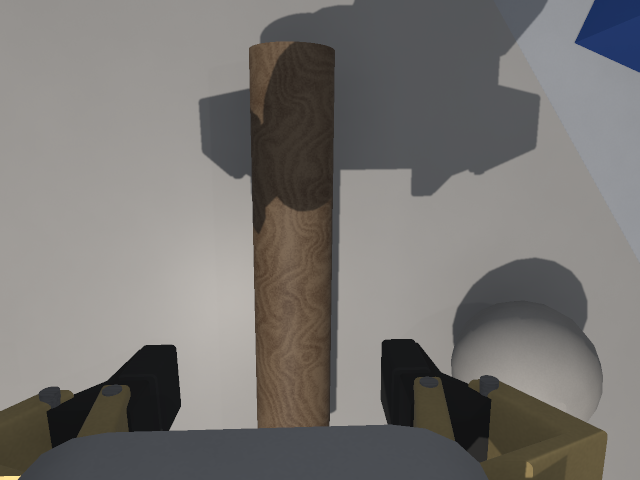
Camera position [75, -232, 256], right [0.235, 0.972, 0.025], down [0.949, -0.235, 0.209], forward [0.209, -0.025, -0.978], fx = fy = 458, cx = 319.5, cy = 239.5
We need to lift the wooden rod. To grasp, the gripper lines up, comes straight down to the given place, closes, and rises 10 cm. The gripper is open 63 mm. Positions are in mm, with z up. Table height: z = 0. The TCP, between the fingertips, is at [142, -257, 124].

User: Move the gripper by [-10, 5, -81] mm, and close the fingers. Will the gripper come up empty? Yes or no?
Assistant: Yes
